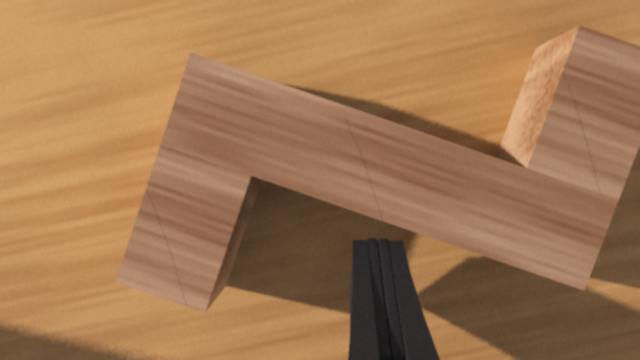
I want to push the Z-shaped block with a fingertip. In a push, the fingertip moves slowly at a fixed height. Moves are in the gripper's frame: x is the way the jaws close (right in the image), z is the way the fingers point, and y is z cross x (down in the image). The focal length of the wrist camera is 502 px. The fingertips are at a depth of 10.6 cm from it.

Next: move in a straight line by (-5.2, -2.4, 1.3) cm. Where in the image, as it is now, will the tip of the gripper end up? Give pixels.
(130, 135)

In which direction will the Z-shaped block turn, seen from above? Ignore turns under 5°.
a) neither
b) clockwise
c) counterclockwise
b

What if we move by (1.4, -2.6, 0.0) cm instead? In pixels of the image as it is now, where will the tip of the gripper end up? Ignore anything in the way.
(459, 160)
